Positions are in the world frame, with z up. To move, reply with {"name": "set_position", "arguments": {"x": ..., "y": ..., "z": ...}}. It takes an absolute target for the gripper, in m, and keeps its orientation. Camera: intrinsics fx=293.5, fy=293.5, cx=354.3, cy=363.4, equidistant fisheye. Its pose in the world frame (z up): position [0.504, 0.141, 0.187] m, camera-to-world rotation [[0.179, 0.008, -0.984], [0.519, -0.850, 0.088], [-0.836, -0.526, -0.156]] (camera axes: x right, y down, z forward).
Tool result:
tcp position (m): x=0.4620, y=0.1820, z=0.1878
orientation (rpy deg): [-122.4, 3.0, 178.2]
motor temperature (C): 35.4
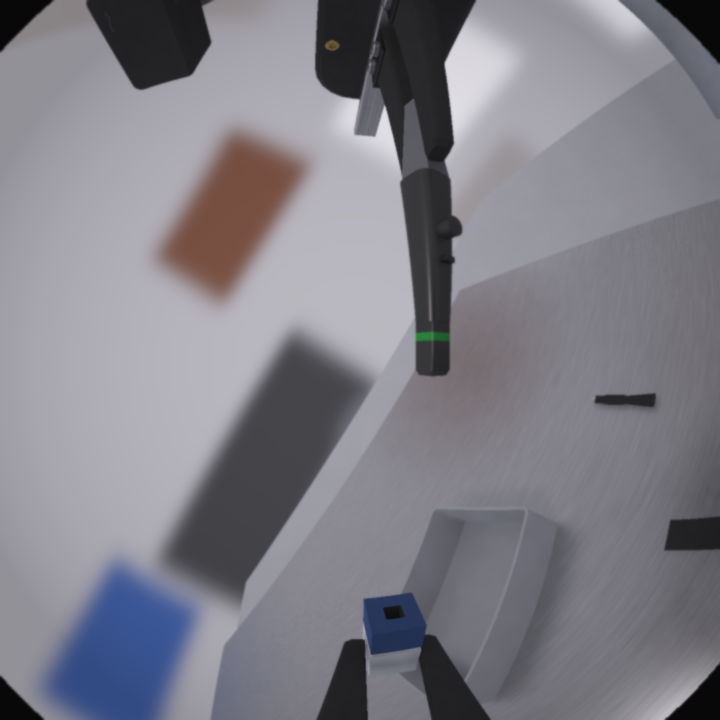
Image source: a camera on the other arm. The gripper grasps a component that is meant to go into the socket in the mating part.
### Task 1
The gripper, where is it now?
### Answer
x=0.4620, y=0.1820, z=0.1878

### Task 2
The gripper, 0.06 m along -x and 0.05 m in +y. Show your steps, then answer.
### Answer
Now at x=0.4620, y=0.1820, z=0.1878
Move by x=-0.0600, y=0.0500, z=0.0000
x: 0.4620 - 0.0600 = 0.4020
y: 0.1820 + 0.0500 = 0.2320
z: 0.1878 + 0.0000 = 0.1878
Final answer: {"name": "set_position", "arguments": {"x": 0.4020, "y": 0.2320, "z": 0.1878}}

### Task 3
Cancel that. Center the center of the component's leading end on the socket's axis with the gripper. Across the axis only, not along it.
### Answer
{"name": "set_position", "arguments": {"x": 0.4571, "y": 0.1807, "z": 0.1900}}
